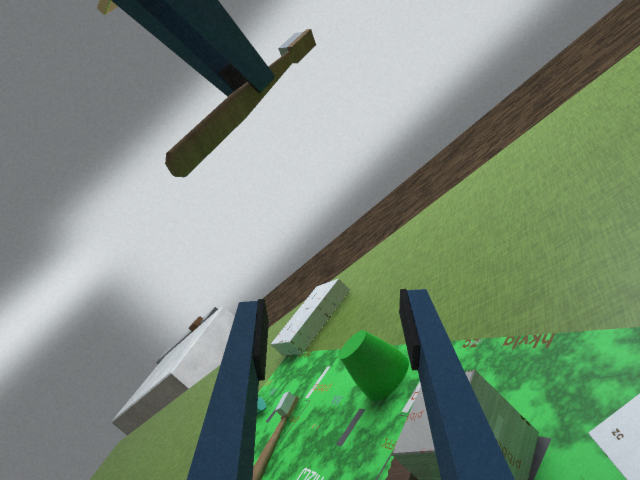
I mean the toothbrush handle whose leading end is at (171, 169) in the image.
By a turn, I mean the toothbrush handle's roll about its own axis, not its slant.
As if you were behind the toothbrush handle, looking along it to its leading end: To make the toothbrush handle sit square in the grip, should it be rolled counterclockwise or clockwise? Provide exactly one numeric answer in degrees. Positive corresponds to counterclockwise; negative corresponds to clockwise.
-30
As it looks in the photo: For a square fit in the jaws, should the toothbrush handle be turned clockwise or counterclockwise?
Counterclockwise
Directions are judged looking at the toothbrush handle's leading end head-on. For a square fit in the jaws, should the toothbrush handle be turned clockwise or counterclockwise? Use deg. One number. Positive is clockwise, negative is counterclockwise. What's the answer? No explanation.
-30
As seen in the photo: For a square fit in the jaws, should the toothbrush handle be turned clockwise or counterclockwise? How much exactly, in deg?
30° counterclockwise
